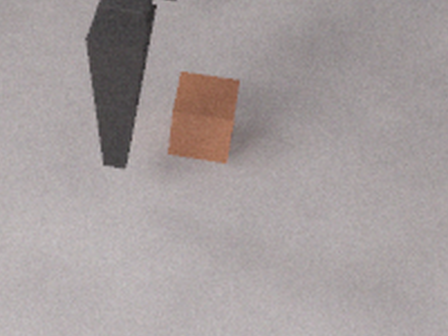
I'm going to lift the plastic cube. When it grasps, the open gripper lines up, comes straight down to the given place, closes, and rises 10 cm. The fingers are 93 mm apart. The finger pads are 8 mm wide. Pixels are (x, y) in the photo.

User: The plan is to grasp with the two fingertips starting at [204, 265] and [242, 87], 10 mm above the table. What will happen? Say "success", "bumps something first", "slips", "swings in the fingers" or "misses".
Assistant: slips
